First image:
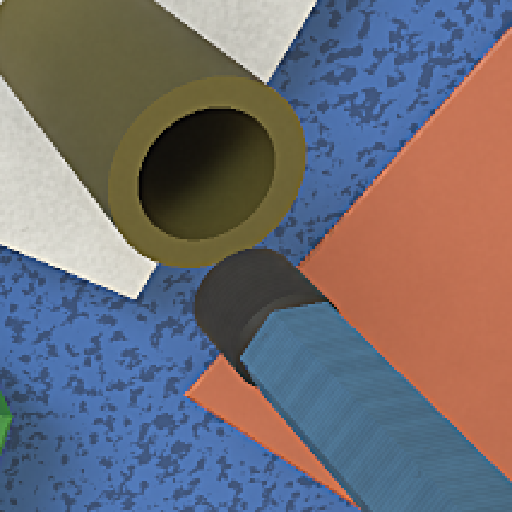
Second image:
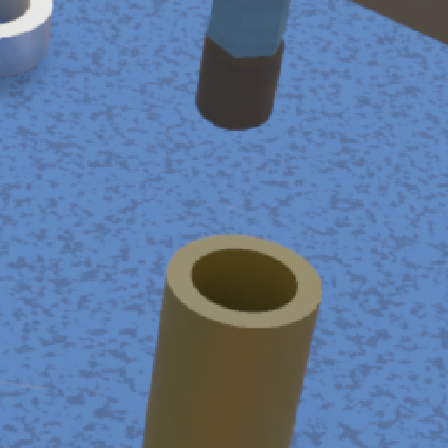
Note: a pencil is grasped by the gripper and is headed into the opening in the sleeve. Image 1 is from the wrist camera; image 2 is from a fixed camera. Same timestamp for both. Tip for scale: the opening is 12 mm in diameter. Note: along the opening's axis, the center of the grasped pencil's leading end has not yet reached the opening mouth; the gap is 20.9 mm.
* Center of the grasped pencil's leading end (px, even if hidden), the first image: (238, 290)
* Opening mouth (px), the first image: (206, 175)
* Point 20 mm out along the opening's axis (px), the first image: (278, 247)
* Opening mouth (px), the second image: (244, 279)
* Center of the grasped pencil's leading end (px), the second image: (232, 111)
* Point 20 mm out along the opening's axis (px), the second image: (271, 124)
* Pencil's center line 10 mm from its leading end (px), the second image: (246, 34)
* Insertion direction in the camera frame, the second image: [-0.09, 0.76, 0.64]
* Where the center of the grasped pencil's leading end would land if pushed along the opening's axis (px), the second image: (206, 274)
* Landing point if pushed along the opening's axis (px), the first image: (169, 210)
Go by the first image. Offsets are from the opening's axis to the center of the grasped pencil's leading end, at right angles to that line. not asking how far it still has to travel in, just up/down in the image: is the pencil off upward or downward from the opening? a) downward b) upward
a
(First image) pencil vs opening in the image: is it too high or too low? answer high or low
low
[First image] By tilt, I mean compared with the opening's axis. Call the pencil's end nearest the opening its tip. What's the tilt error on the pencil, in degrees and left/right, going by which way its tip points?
7° left
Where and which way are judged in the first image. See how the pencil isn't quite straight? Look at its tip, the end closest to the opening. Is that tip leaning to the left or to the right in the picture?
Left
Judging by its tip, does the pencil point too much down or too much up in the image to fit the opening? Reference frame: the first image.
up
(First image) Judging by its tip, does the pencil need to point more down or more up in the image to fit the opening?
down
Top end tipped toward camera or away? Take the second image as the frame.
toward
